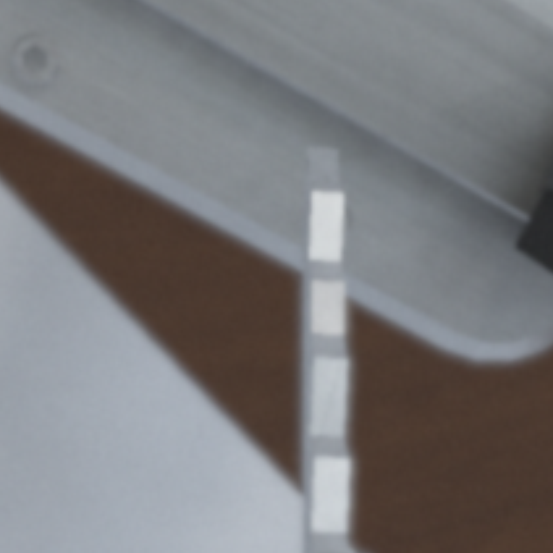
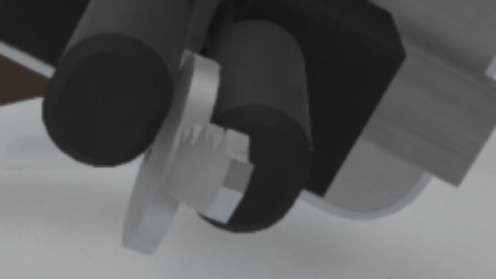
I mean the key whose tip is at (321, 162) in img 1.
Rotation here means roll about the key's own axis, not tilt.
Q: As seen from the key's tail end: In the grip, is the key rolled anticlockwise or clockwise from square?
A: clockwise
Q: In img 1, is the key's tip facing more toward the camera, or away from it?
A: away
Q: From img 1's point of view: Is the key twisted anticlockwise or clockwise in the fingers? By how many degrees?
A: clockwise, 6 deg
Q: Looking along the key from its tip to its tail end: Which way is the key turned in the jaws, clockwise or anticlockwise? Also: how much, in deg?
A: anticlockwise, 6 deg
